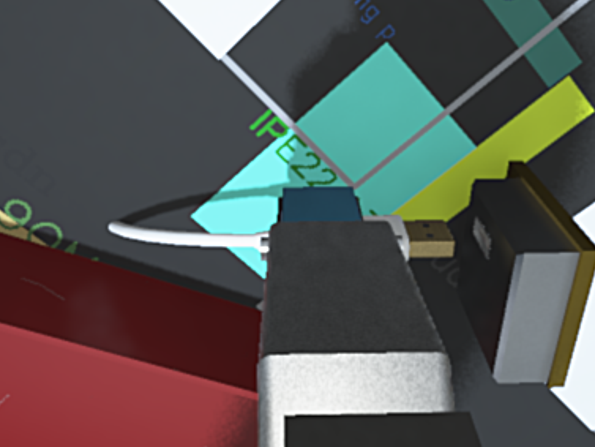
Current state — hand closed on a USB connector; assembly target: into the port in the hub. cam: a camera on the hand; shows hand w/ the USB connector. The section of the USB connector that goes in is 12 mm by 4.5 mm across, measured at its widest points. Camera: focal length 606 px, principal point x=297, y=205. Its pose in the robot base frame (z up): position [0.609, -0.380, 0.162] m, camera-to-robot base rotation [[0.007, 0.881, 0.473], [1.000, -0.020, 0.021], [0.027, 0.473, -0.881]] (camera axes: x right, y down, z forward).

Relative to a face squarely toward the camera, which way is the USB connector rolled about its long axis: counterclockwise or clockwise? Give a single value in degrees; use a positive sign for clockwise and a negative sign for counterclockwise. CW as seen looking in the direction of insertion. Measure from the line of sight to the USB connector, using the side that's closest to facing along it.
31.4
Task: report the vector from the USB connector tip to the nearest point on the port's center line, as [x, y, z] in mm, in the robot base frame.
[0.1, 0.0, -0.2]
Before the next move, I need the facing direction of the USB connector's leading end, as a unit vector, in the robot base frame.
[0.00, 1.00, 0.01]
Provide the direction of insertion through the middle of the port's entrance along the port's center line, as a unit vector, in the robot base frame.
[0.00, 1.00, 0.00]
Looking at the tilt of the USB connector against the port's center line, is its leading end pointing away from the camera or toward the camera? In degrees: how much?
Toward, 0.6 deg
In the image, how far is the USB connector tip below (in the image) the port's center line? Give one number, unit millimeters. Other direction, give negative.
0.0
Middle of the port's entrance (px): x=481, y=236
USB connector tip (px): x=448, y=237
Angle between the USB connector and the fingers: 90.0 deg
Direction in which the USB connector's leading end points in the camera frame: [1.00, -0.01, 0.01]
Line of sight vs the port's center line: 72.0 deg
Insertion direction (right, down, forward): [1.00, -0.02, 0.02]
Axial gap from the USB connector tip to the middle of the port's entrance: 9.0 mm
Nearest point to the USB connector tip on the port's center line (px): x=448, y=237
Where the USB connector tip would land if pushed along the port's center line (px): x=481, y=236
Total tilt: 0.7 deg
